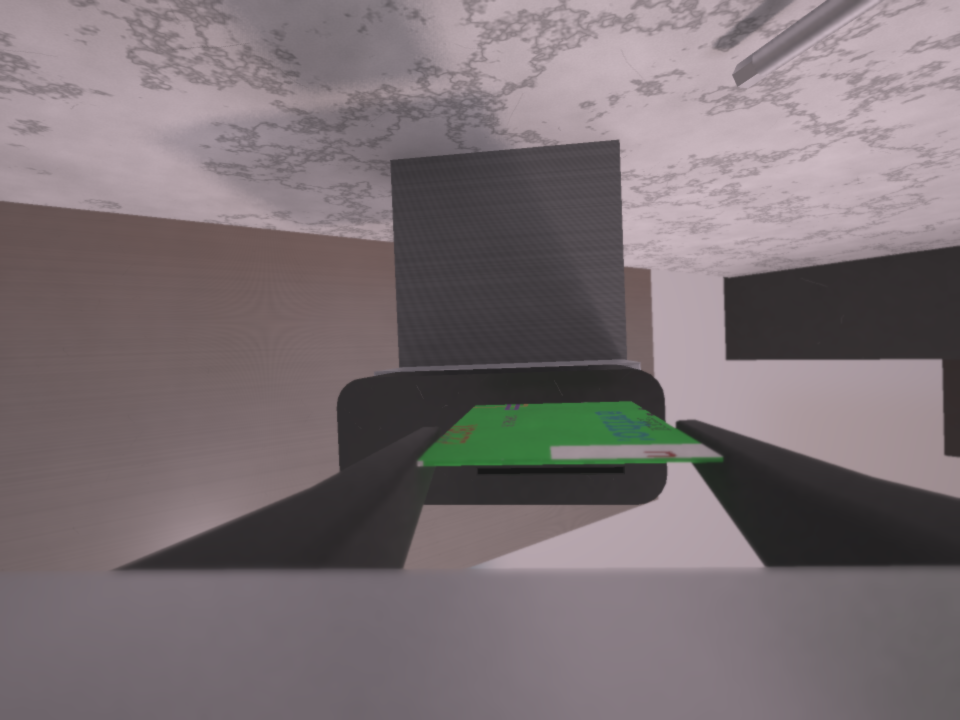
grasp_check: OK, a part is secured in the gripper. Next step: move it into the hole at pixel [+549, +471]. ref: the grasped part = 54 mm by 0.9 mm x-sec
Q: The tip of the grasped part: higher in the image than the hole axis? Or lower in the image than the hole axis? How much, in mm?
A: Higher, 27.0 mm
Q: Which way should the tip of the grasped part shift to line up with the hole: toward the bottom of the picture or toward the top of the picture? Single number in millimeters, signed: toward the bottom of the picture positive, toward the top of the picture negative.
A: 27.0
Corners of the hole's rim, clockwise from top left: (477,468), (622,467), (623,473), (477,474)
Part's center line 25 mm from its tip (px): (554,414)
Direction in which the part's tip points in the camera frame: [0.12, -0.02, 0.99]
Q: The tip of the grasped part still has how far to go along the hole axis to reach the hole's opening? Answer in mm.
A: Hard to tell from nearly end-on: about 7 to 28 mm. A side view would help.
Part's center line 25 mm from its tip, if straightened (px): (553,414)
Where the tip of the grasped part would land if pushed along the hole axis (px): (551,400)
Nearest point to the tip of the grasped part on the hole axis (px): (549,481)
